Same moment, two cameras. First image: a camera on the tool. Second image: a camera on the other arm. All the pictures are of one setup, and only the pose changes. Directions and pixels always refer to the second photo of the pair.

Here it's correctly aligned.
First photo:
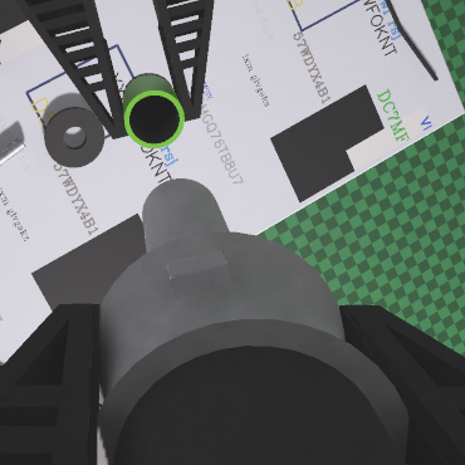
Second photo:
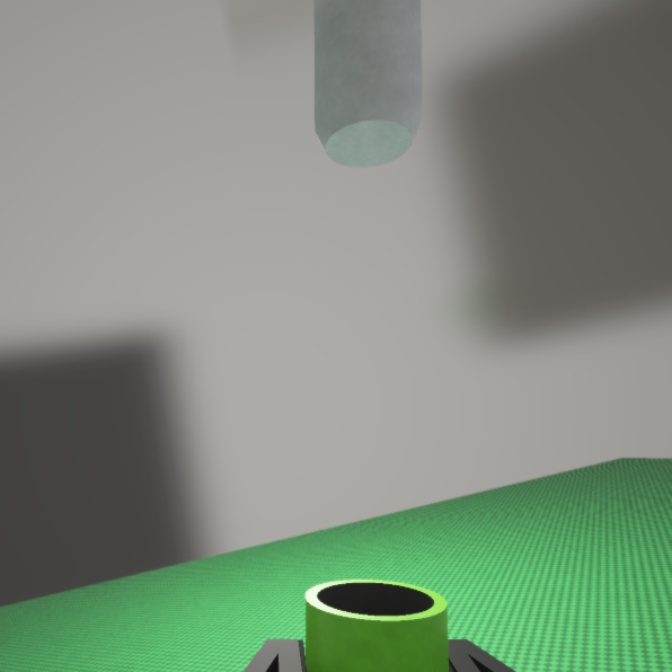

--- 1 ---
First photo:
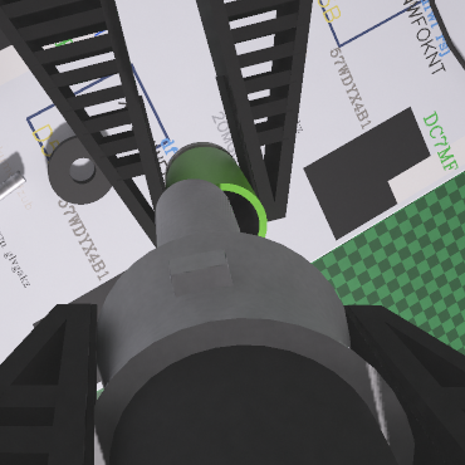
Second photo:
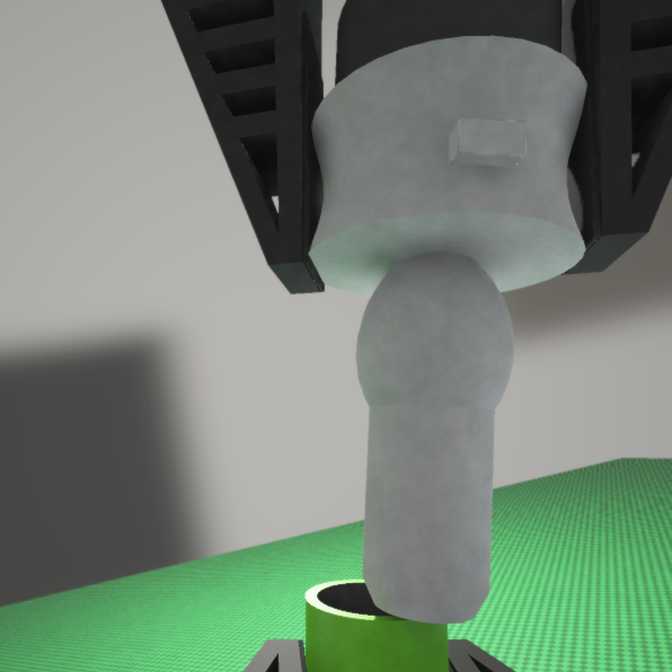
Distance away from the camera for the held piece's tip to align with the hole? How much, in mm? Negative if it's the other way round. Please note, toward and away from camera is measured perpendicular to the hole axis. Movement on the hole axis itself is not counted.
3.6
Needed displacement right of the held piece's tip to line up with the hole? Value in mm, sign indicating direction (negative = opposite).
-5.3
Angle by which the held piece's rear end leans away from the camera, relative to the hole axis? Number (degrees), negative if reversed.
0
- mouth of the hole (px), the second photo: (374, 597)
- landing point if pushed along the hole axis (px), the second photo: (423, 610)

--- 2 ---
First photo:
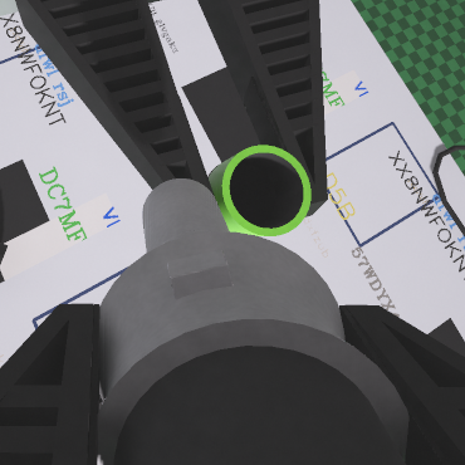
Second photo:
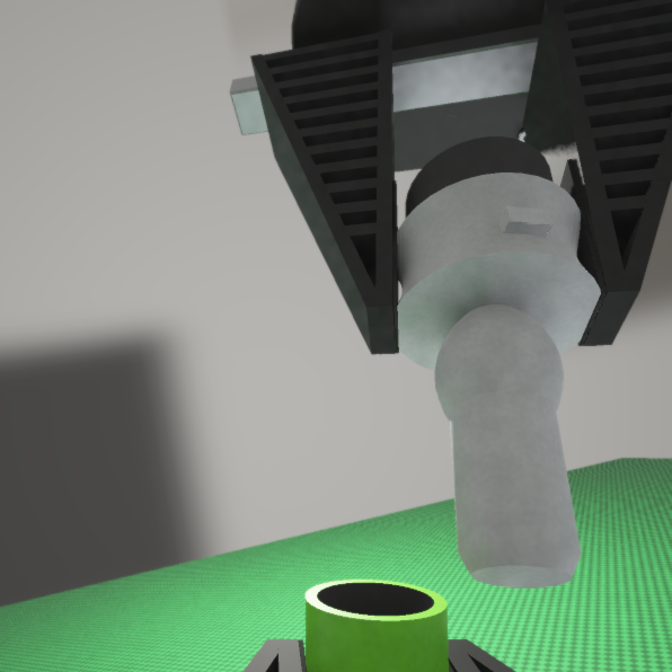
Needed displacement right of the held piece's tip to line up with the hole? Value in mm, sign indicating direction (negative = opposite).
-16.0
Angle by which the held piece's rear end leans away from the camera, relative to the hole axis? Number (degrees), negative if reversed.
27
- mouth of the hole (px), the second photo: (374, 597)
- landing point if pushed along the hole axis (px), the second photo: (520, 599)

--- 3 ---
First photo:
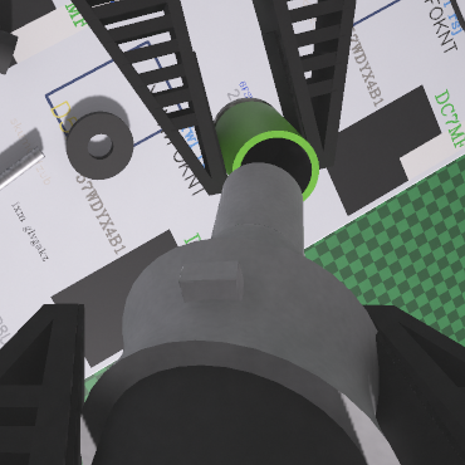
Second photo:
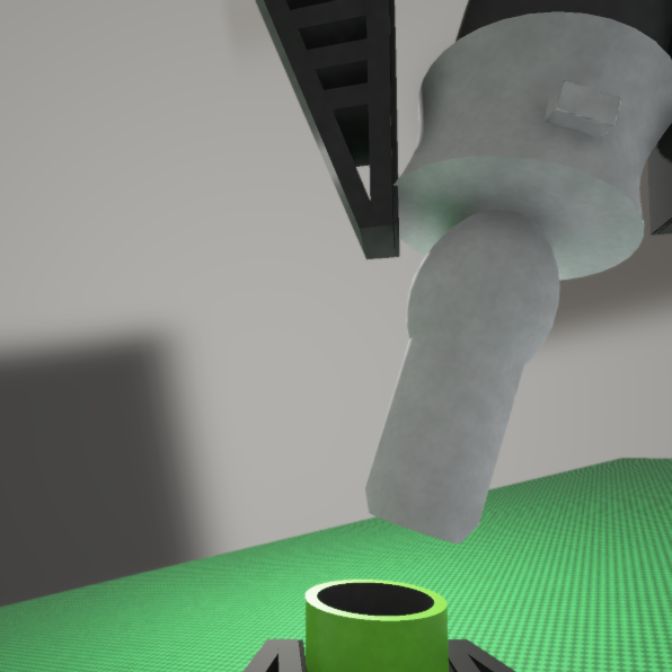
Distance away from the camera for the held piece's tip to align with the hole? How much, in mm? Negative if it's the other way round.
0.1
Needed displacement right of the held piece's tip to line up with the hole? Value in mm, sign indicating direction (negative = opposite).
-4.5
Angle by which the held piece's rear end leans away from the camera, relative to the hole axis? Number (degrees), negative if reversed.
5
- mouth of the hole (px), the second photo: (374, 597)
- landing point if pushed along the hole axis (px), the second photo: (414, 600)

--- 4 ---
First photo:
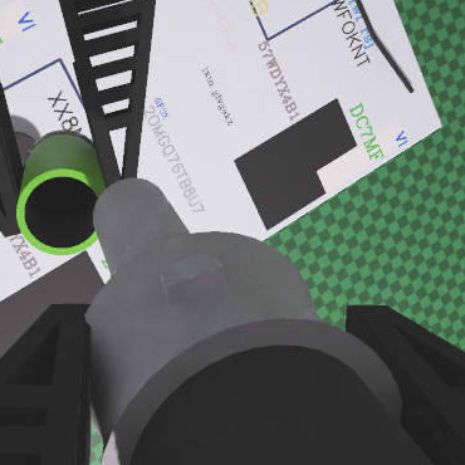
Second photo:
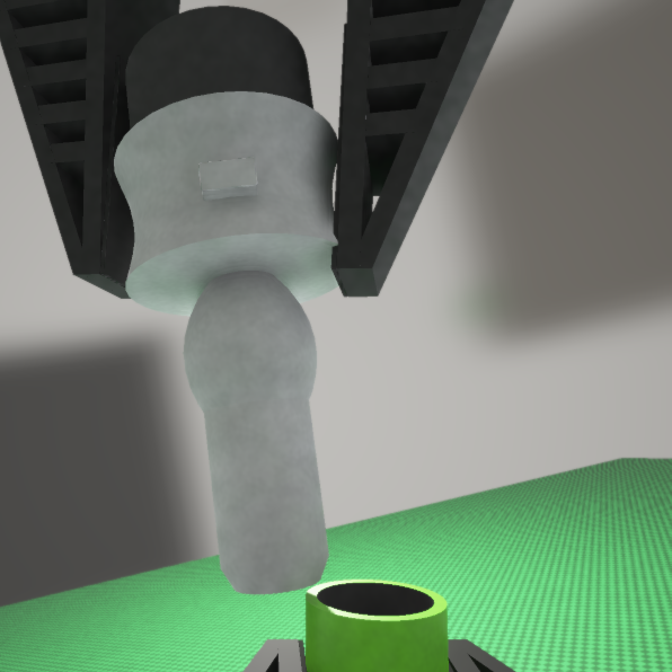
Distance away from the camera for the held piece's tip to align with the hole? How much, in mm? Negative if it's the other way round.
-0.4
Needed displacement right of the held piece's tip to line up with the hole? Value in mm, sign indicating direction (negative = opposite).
11.3
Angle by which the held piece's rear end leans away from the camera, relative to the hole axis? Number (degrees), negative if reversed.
1
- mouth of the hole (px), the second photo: (374, 597)
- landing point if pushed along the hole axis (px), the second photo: (277, 593)

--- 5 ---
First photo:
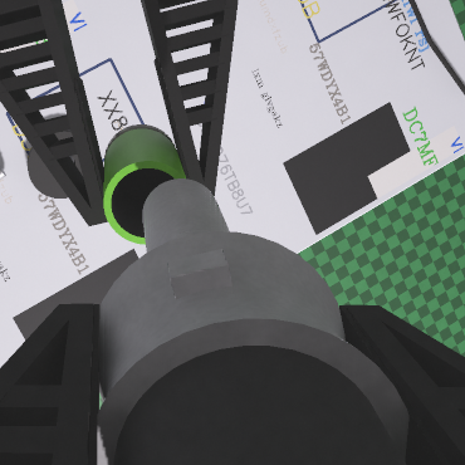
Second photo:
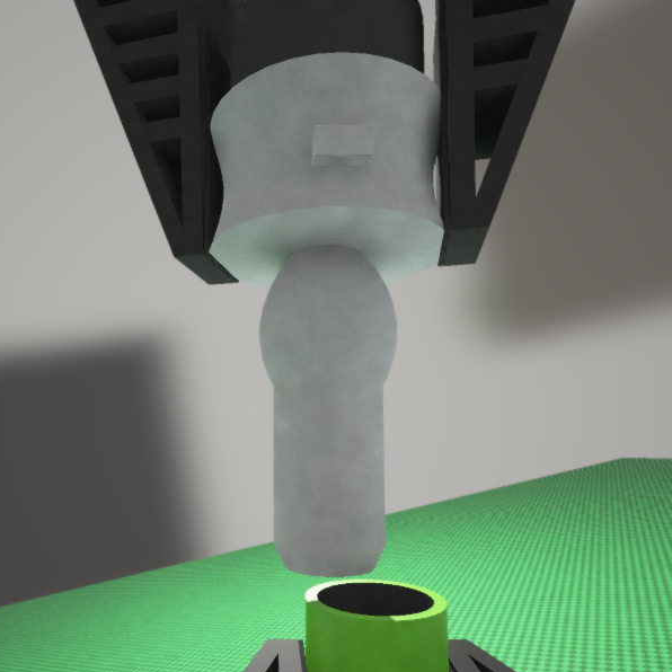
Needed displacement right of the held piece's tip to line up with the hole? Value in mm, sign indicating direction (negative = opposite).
5.2
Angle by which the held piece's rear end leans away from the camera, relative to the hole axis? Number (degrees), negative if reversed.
0
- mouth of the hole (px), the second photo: (374, 597)
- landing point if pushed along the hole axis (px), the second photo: (329, 595)
